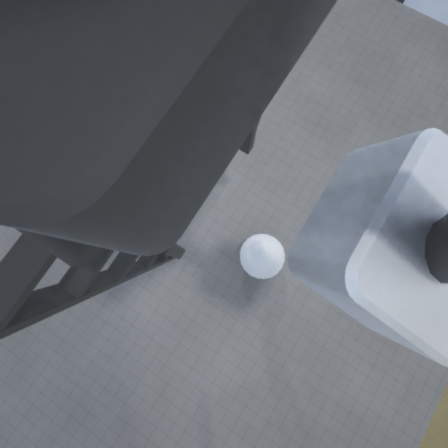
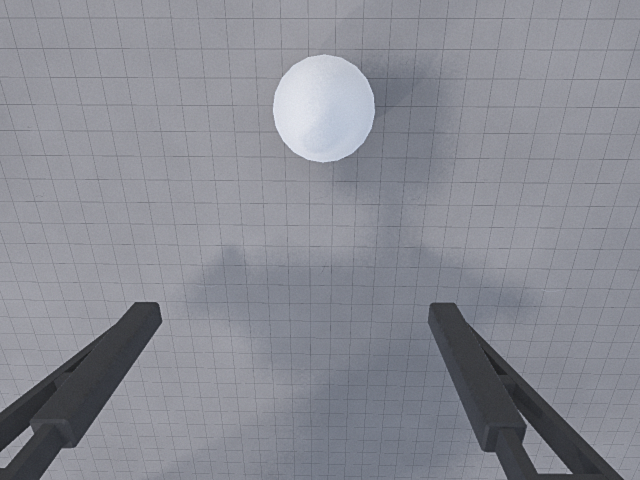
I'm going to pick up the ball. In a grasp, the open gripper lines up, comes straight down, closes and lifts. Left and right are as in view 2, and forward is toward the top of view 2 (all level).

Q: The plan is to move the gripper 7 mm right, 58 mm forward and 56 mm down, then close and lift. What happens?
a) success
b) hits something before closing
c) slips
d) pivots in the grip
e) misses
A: a
